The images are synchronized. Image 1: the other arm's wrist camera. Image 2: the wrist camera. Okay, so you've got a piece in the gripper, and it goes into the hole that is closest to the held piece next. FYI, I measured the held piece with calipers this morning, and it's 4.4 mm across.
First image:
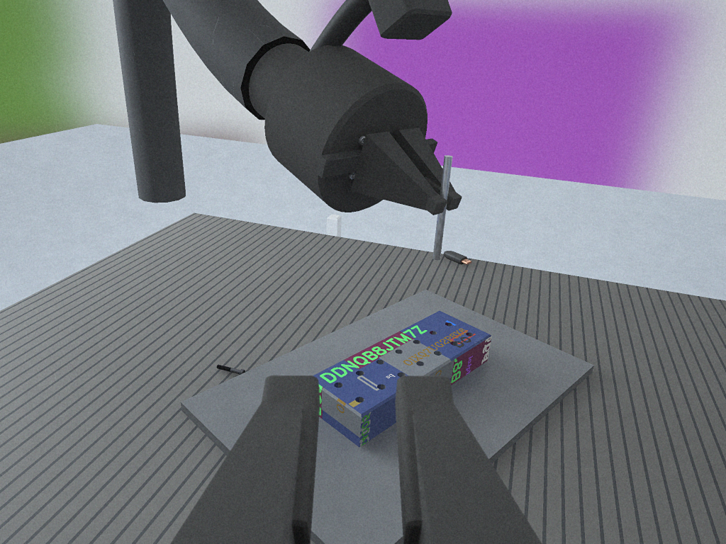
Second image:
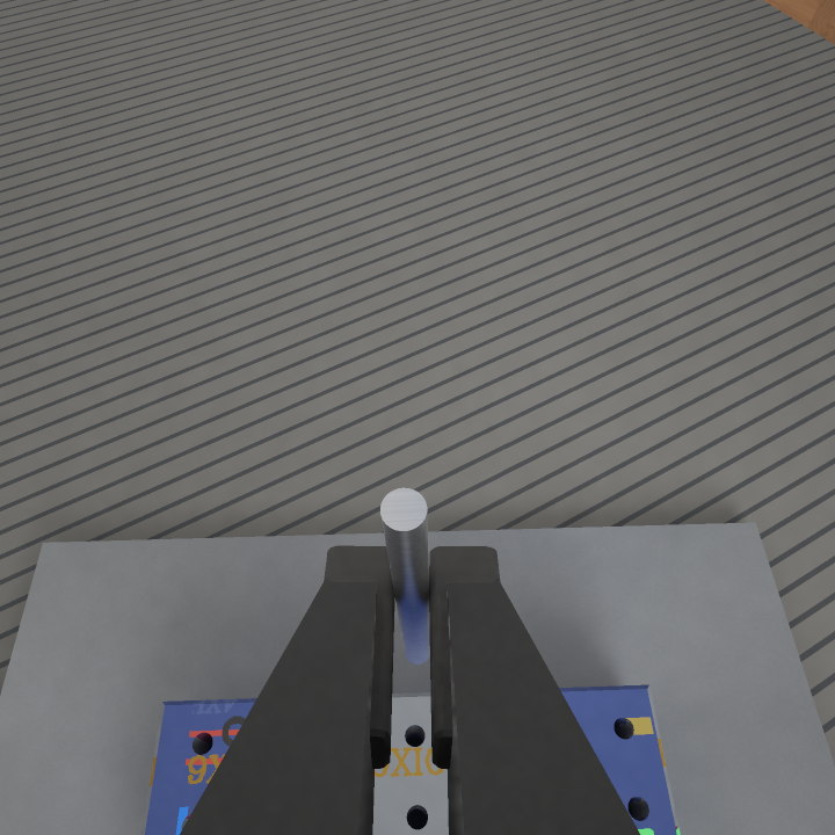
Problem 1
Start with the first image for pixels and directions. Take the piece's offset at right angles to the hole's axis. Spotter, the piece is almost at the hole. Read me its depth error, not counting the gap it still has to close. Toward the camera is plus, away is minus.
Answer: +2 mm

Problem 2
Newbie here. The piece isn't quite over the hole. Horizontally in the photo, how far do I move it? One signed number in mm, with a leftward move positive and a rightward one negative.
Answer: +3 mm

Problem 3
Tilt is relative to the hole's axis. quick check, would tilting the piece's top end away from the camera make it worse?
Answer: yes
